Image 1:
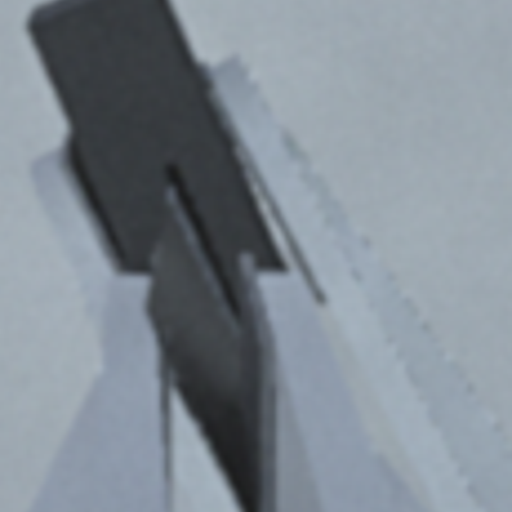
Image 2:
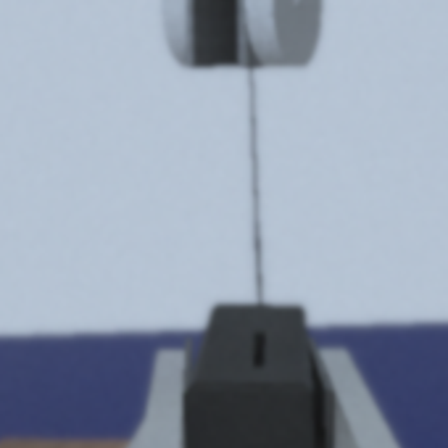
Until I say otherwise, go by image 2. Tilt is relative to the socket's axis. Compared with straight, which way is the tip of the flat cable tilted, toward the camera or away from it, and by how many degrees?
Toward the camera, 4.2°
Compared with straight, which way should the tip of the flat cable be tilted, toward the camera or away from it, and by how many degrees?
Away from the camera, 4.2°
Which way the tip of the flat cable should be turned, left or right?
It should be turned to the left.
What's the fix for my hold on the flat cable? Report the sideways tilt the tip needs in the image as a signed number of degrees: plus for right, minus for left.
-1.6°
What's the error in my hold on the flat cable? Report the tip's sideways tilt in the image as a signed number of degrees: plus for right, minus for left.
1.6°
